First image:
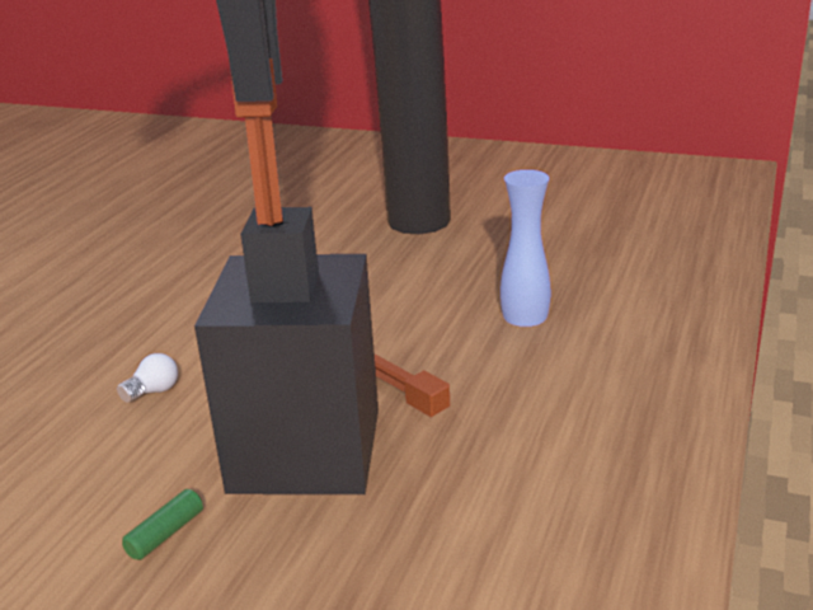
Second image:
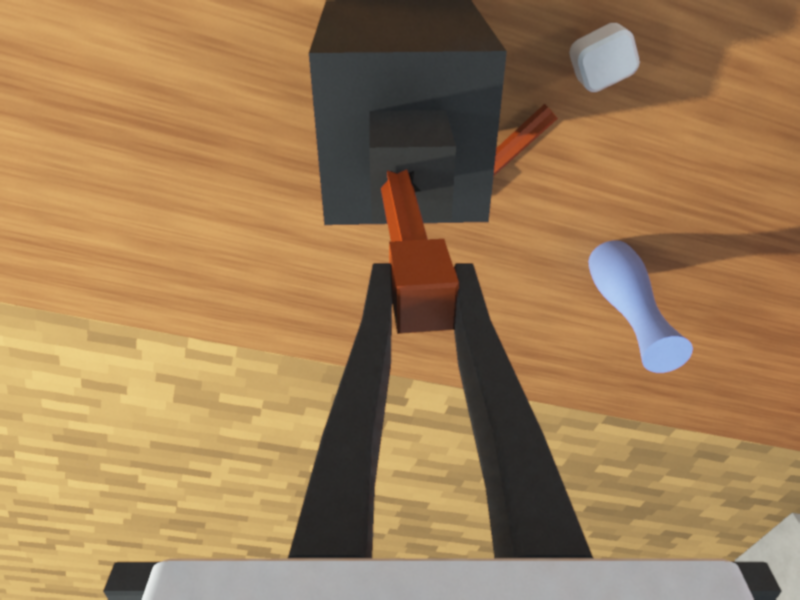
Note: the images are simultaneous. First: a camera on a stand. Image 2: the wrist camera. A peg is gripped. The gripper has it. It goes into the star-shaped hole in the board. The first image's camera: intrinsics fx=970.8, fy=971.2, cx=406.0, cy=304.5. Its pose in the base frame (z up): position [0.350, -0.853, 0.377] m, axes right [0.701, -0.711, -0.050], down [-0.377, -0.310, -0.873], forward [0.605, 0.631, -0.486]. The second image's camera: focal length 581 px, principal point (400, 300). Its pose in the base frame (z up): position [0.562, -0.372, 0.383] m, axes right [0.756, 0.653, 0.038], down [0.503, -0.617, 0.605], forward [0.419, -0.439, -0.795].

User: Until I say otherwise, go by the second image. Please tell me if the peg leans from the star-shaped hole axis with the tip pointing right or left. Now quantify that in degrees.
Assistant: 4.1° left
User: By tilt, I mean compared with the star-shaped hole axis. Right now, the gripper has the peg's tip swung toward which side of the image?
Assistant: Left
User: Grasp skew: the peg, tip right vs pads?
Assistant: no
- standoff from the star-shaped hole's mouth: 2 mm
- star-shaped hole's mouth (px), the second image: (402, 185)
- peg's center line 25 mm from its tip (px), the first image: (264, 177)
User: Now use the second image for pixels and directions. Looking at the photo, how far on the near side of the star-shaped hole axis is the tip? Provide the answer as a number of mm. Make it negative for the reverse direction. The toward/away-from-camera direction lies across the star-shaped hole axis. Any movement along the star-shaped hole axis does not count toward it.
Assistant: +3
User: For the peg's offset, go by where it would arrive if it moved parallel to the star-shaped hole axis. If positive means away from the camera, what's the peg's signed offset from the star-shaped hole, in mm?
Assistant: -3 mm
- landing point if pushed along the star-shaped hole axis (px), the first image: (270, 224)
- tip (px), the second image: (396, 182)
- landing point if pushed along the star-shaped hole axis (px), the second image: (396, 180)
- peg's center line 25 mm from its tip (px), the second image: (403, 211)
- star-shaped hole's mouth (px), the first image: (275, 223)
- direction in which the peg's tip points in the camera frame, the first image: [0.05, 0.91, 0.42]
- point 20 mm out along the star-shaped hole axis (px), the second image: (404, 208)
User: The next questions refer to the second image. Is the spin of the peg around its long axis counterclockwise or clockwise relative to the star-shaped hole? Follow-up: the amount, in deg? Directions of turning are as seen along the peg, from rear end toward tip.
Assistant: 0.0°
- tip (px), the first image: (269, 221)
